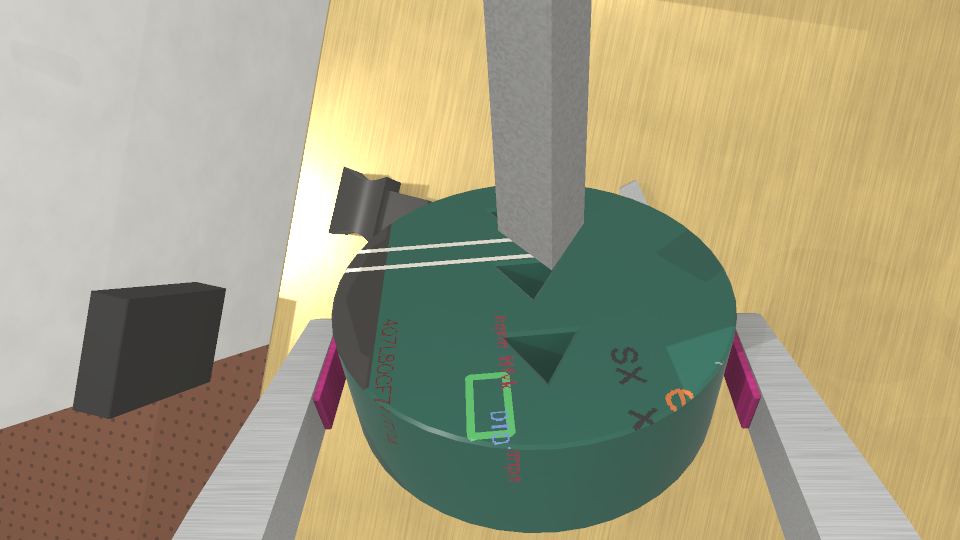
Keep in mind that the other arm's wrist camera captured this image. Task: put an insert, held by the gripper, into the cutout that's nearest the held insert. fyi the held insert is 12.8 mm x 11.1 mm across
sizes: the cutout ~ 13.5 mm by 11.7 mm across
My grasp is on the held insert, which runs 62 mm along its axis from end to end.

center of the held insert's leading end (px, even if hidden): (544, 244)
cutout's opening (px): (542, 347)
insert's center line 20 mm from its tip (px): (542, 110)
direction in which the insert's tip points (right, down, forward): [0.06, 0.81, 0.59]
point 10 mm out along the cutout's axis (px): (541, 305)
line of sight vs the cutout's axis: 44°
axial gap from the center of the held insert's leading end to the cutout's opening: 25.5 mm
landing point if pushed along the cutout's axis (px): (544, 365)
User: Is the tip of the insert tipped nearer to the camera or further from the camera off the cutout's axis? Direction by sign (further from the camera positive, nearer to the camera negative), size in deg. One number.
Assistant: -2
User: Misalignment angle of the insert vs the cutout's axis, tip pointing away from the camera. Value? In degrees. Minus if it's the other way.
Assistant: -2
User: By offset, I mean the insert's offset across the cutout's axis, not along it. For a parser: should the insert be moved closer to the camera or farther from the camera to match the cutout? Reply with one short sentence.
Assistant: It should be moved farther from the camera.
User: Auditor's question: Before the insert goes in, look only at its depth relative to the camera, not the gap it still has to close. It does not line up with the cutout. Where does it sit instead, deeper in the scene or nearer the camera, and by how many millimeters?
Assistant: Nearer the camera, 4.3 mm
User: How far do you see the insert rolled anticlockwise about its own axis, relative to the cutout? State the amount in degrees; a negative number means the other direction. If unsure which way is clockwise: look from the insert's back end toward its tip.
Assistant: 0
